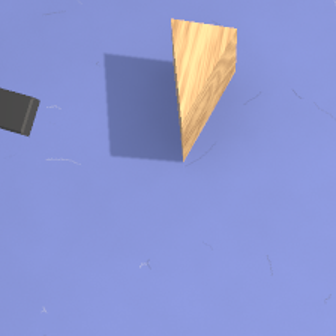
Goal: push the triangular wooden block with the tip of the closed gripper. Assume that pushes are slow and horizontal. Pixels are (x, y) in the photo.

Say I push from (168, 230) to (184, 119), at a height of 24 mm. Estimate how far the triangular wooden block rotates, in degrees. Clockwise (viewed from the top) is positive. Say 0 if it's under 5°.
0
